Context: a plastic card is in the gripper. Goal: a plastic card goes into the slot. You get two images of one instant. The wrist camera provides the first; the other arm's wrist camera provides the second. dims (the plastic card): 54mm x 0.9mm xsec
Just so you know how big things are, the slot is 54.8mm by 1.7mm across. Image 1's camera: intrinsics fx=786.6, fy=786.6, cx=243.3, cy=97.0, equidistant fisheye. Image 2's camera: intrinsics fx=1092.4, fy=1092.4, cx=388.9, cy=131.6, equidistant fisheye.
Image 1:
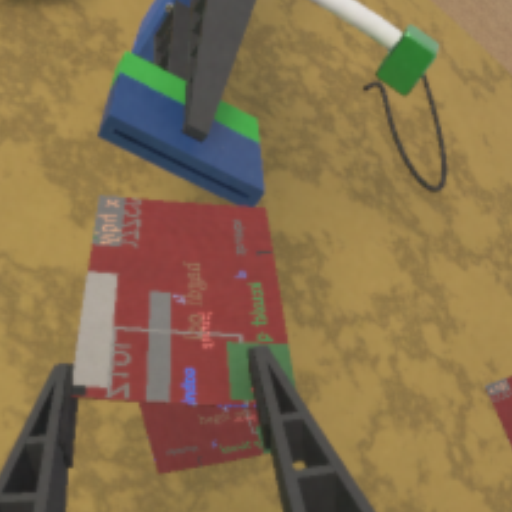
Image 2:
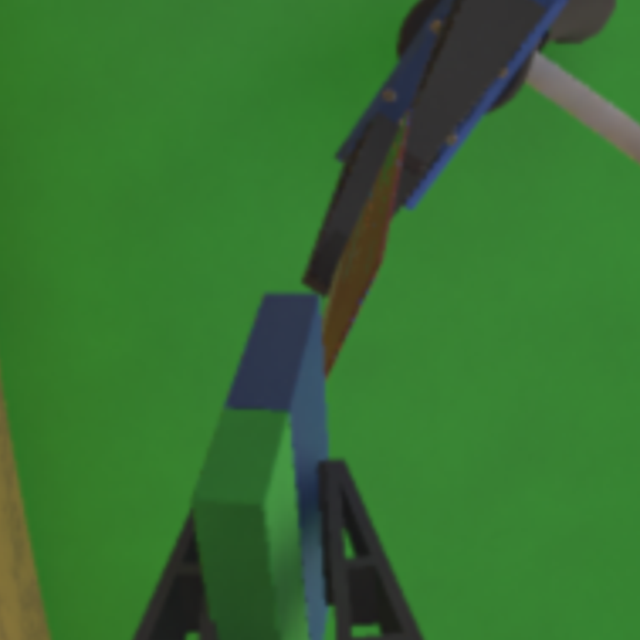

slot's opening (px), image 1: (182, 165)
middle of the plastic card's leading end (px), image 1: (183, 202)
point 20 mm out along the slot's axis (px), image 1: (180, 196)
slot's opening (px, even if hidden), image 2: (301, 440)
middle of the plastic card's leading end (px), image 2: (331, 364)
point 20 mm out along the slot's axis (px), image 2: (315, 382)
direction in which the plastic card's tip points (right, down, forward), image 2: [-0.09, 0.37, -0.92]
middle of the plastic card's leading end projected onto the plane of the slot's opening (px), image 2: (315, 441)
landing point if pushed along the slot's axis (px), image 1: (185, 159)
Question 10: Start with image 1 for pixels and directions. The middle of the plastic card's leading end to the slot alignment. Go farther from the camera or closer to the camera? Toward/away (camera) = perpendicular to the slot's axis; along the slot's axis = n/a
farther
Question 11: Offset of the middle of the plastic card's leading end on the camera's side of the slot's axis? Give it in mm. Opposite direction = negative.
2.3
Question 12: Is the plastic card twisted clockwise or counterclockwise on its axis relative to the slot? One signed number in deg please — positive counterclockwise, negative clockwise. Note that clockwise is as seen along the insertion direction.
24
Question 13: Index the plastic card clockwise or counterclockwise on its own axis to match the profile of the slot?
clockwise
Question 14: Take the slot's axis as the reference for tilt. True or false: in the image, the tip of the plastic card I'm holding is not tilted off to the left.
False
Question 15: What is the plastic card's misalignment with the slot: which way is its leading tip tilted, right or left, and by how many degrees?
Left, 2 degrees
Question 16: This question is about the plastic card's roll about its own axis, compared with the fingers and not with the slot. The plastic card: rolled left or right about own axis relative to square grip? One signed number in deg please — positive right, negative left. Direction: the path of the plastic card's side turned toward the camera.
10
